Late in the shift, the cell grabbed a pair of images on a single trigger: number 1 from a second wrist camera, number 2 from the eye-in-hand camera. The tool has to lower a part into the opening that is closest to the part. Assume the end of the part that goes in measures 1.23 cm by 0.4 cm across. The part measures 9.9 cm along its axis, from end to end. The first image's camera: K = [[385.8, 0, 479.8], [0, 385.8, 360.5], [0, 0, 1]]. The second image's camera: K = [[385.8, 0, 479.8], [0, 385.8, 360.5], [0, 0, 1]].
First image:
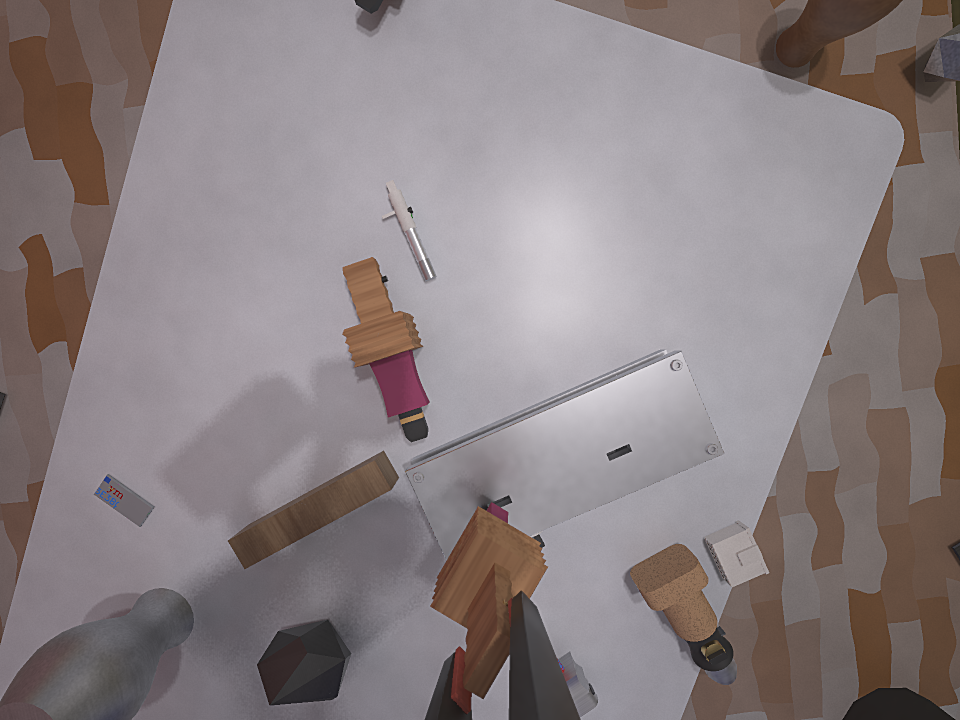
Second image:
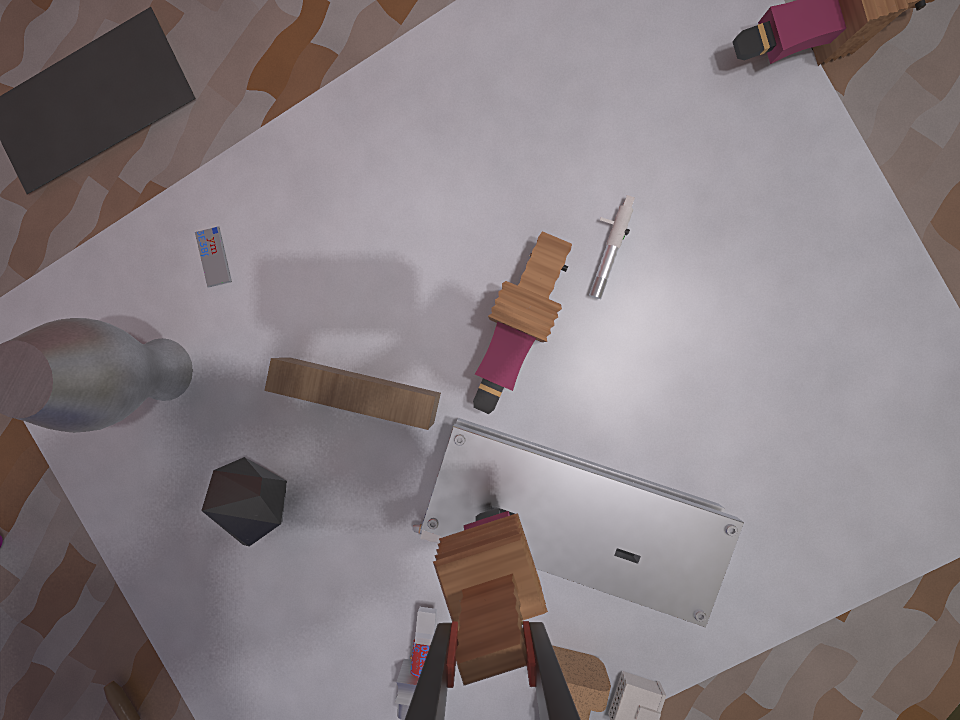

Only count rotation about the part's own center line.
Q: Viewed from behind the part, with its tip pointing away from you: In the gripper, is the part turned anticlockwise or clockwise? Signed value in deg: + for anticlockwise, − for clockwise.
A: 17.0

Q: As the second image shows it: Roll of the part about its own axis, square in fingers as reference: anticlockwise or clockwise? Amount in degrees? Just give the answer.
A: Anticlockwise, 17.0°
